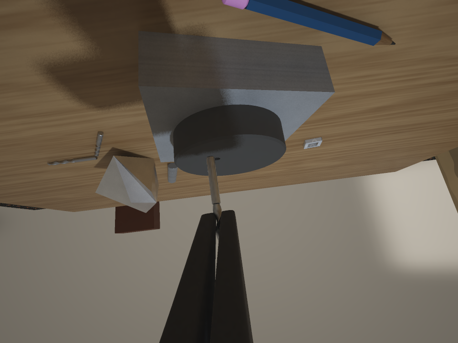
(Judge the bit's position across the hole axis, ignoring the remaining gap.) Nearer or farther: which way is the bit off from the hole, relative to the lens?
Nearer

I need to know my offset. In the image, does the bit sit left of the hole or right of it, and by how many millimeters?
Left of it, 3.6 mm

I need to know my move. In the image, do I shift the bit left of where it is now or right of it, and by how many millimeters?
Right of it, 3.6 mm

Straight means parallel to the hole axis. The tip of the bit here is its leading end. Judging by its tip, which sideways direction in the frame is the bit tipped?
Left

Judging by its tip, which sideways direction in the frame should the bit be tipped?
Right

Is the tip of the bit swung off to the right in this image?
No.
